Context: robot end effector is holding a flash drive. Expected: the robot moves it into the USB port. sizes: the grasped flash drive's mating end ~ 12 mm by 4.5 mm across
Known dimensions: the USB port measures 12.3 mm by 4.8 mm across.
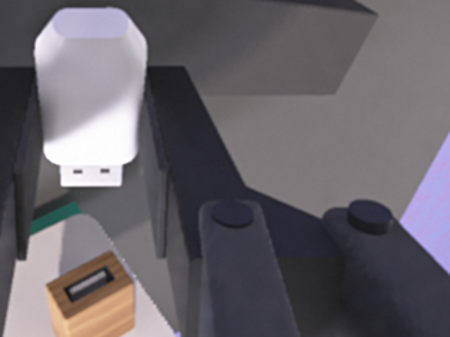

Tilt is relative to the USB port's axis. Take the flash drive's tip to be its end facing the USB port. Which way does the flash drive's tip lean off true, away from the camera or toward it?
Away

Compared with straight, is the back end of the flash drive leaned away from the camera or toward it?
Toward the camera

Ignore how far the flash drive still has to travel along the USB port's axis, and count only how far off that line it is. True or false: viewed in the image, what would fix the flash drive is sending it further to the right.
False

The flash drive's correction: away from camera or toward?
Away from the camera.

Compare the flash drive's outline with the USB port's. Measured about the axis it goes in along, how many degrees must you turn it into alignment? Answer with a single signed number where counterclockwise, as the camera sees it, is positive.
+29 degrees

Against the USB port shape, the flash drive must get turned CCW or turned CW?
CCW

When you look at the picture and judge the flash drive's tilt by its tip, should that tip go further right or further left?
The tip should go further right.
